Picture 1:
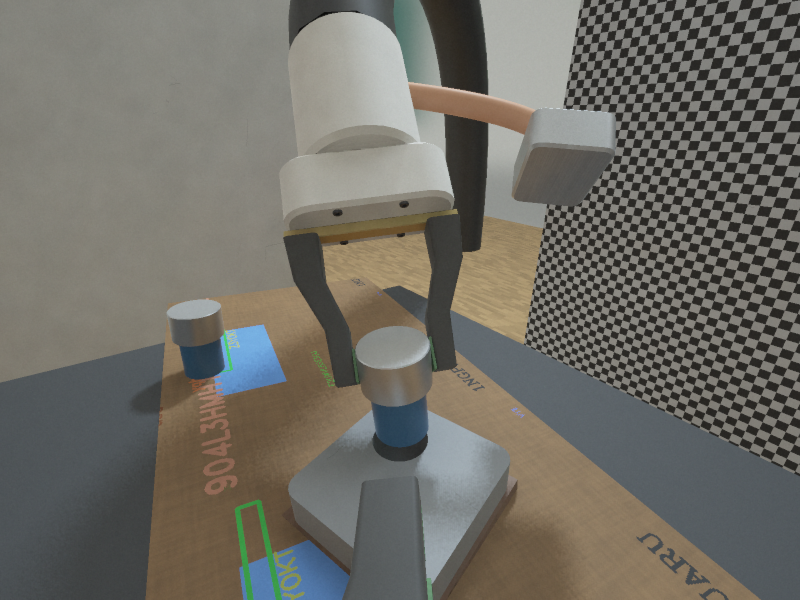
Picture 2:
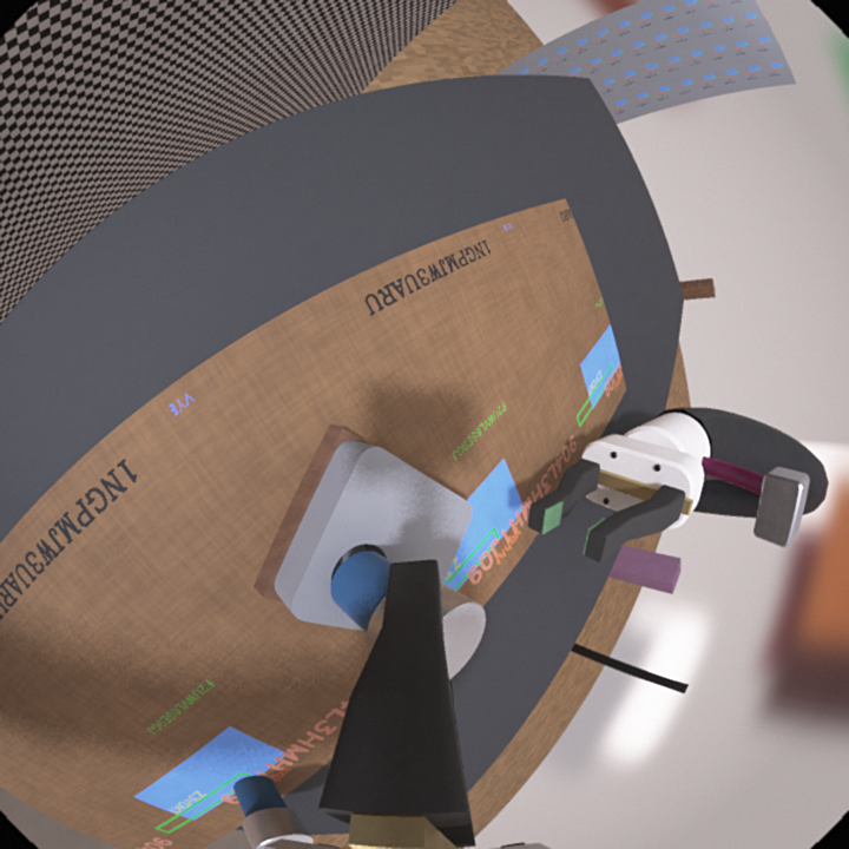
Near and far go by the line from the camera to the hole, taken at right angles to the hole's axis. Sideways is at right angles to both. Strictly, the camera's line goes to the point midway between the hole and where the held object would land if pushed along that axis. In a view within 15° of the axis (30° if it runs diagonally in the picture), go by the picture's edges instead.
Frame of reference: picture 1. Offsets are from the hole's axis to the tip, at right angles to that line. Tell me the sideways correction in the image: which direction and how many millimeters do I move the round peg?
Left, 1.2 mm

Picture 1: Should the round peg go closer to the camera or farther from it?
Closer

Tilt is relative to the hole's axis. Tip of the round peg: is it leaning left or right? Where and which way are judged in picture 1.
Right.

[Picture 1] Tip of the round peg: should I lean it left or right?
Left.
